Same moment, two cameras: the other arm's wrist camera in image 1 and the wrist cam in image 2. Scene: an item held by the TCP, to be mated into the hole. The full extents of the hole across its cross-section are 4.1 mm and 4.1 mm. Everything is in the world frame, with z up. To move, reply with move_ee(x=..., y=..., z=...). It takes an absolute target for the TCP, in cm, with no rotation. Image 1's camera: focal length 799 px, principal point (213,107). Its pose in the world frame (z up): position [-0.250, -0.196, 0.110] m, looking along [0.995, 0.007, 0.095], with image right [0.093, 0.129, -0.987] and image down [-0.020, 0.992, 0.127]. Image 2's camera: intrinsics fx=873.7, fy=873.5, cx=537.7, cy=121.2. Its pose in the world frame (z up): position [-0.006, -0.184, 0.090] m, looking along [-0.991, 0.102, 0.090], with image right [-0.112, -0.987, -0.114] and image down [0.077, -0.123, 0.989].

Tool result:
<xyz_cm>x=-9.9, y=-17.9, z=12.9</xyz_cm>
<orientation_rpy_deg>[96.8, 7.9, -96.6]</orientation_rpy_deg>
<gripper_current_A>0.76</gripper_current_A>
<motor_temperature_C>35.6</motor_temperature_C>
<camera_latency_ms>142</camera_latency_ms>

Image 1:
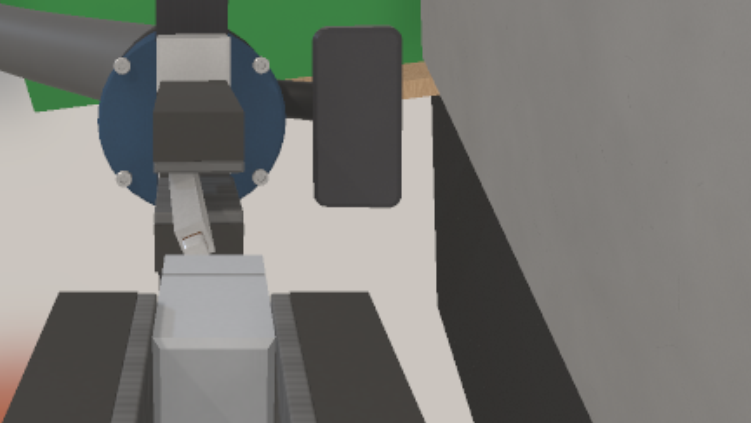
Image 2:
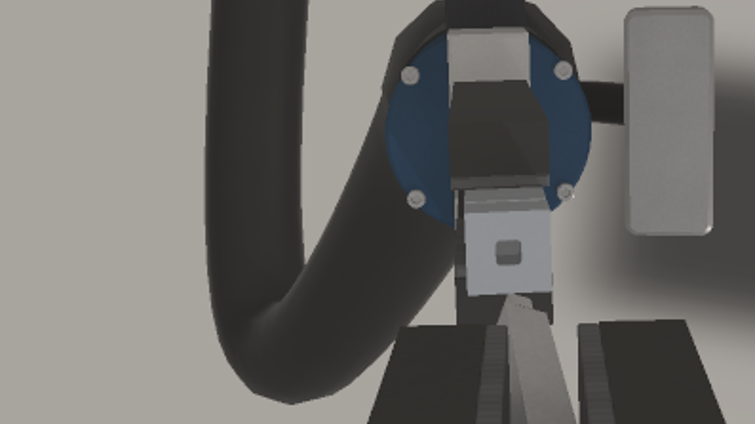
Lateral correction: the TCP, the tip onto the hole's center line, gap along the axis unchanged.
move_ee(x=-9.9, y=-17.8, z=12.6)
